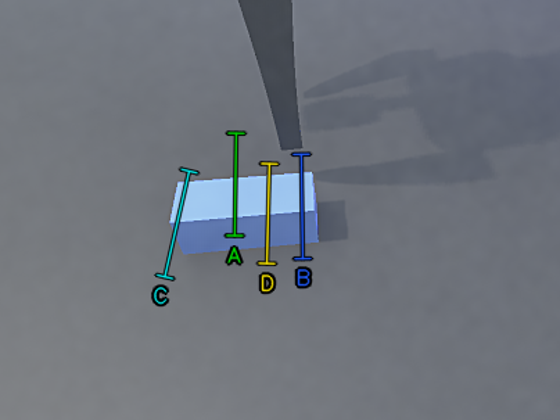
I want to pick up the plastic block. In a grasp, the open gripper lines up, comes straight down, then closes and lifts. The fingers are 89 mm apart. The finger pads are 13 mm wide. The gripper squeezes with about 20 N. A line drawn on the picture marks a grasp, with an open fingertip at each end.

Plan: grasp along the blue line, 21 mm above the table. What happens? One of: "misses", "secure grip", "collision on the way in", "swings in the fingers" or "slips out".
secure grip
